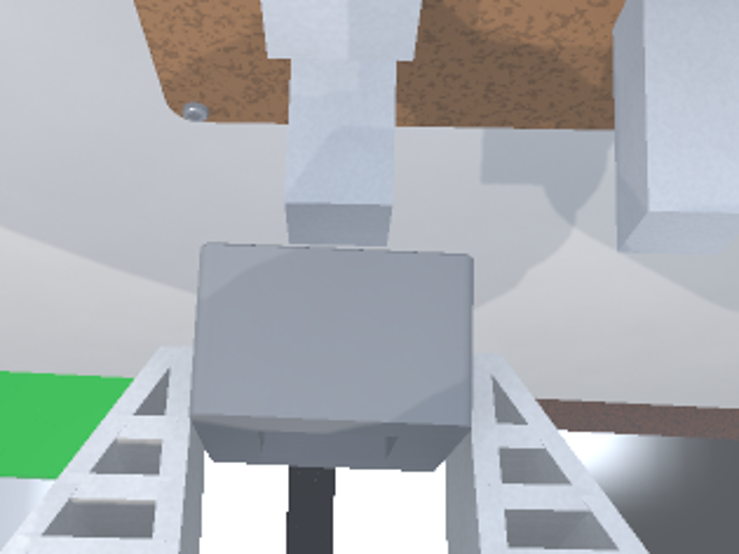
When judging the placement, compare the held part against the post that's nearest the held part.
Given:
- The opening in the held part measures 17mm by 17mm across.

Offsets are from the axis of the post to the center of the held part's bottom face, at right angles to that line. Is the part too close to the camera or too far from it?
Too close
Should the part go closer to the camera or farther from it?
Farther
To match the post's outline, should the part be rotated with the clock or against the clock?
against
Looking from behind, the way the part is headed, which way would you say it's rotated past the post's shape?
Clockwise.
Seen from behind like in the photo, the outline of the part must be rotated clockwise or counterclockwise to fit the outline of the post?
counterclockwise
